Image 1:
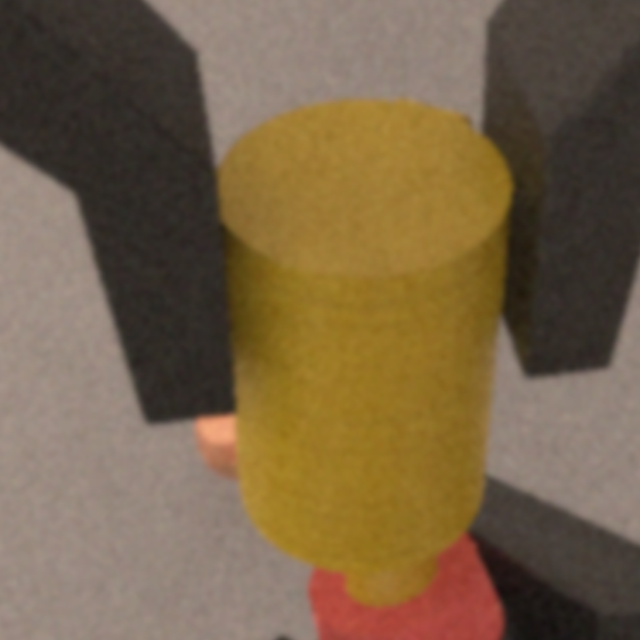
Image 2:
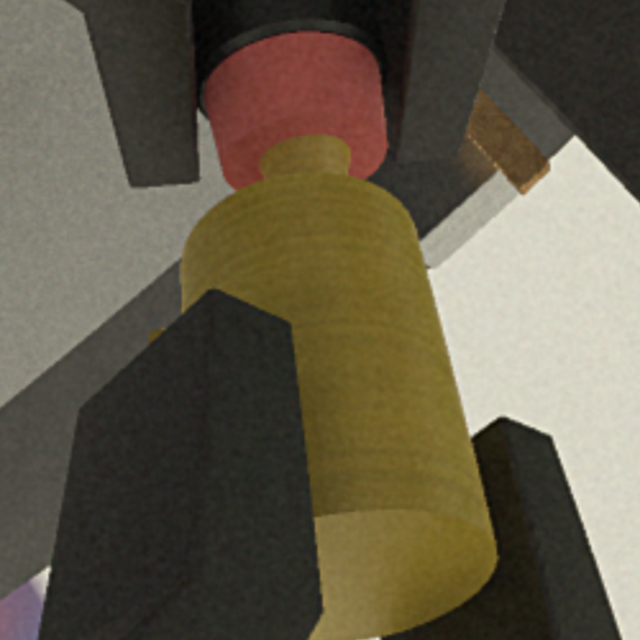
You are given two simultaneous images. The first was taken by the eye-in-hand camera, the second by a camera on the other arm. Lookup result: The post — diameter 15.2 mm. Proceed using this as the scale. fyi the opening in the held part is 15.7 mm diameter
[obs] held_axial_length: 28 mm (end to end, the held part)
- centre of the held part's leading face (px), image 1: (361, 478)
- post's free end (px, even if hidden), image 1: (376, 528)
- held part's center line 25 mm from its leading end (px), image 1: (362, 223)
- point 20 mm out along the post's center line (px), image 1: (304, 314)
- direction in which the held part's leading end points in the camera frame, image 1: [0.09, 0.75, 0.65]
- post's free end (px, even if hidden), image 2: (314, 211)
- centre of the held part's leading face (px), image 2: (300, 259)
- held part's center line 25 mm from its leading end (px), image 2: (338, 538)
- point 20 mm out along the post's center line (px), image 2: (354, 455)
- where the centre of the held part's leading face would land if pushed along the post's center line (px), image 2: (294, 225)
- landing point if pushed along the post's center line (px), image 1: (371, 509)

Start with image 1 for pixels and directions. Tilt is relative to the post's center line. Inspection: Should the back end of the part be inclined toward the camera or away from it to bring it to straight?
The back end should be inclined 13° away from the camera.

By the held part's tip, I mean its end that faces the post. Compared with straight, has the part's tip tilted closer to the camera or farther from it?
Farther from the camera.

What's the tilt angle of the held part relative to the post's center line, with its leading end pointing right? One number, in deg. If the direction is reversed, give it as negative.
-12

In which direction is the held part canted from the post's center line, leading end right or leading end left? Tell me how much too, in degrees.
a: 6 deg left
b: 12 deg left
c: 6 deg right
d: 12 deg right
b

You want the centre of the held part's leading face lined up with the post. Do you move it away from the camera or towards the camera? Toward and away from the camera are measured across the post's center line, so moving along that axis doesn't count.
towards

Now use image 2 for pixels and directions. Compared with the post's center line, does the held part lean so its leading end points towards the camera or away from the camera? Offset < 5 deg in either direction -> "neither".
away
